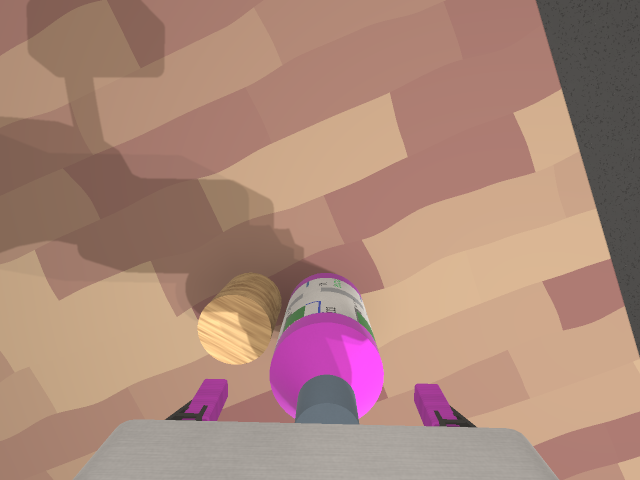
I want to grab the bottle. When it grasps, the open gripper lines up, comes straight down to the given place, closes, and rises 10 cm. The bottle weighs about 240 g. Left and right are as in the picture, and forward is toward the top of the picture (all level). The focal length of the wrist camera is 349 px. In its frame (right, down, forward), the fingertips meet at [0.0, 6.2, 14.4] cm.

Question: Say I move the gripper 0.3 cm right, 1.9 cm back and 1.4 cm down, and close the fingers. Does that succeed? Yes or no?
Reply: Yes

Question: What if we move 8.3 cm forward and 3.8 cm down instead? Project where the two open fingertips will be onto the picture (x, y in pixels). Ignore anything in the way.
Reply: [242, 184] and [401, 187]

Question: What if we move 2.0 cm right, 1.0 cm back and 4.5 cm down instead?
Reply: [288, 356] and [429, 359]

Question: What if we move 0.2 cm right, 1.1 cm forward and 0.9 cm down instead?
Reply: [236, 351] and [413, 355]

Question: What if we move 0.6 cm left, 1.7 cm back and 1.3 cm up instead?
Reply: [206, 447] and [406, 452]

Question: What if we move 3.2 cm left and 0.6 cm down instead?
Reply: [158, 380] and [336, 384]
